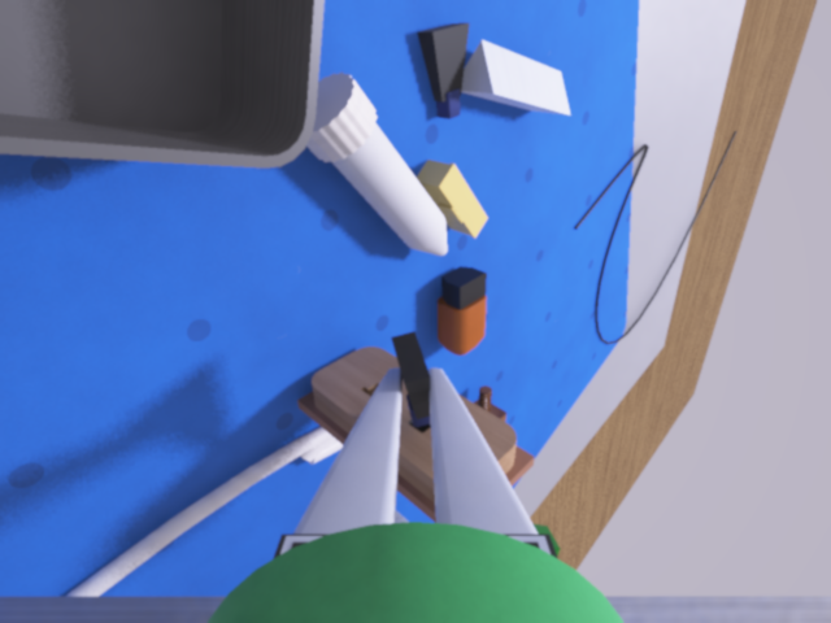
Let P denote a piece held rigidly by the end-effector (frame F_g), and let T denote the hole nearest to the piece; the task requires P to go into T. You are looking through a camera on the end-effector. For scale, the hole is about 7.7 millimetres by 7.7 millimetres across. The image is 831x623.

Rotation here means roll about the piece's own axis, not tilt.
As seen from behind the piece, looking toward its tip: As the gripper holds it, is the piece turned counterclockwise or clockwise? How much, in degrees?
13° counterclockwise
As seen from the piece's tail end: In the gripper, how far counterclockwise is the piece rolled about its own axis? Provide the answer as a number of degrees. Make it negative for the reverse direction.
13
